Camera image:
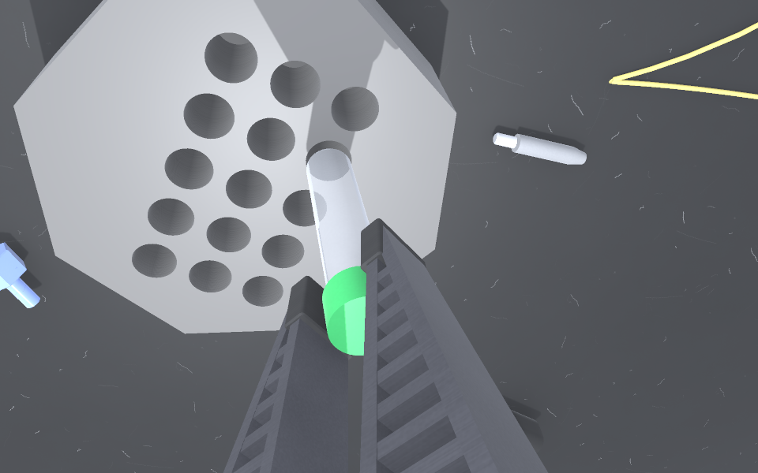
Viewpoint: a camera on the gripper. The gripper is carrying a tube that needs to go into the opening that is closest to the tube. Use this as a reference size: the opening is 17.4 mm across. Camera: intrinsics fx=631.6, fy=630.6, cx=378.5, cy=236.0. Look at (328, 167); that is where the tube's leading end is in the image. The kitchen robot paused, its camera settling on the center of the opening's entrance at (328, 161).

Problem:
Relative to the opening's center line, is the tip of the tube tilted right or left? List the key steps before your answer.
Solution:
Tip at (328, 167)
50 mm back along its center line: (346, 244)
If it were straight, that would be at (339, 250)
The difference has a component of 8.2 px right
At about 3.33 px/mm, that's 8.2 / 3.33 = 2.5 mm
Its tail end leans asin(2.5 / 50) = 3° that way, so its tip points left
Answer: Left
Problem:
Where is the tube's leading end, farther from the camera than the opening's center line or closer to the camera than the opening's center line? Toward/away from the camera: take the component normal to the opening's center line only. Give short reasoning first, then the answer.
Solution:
Tip at (328, 167), opening at (328, 161)
Gap along the axis ≈ 8.4 mm
Pushed straight in, it lands at (327, 156)
Its miss has a component of 4.8 px closer to the camera
Scale that way ≈ 2.34 px/mm
Offset = 4.8 / 2.34 = 2.1 mm
Answer: Closer
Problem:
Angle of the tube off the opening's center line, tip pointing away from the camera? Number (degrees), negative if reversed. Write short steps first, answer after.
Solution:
If it were straight, the tube would be seen about 30° from end-on
It's seen about 28° from end-on
Its tail end leans 30 - 28 = 2° closer to the camera, so its tip points farther from the camera
Answer: 2
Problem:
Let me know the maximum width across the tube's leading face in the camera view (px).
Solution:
41 px
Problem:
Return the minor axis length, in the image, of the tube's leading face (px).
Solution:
36 px
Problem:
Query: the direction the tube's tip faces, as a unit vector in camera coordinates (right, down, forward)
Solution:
[-0.17, -0.55, 0.82]
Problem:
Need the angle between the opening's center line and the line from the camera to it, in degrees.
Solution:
29°
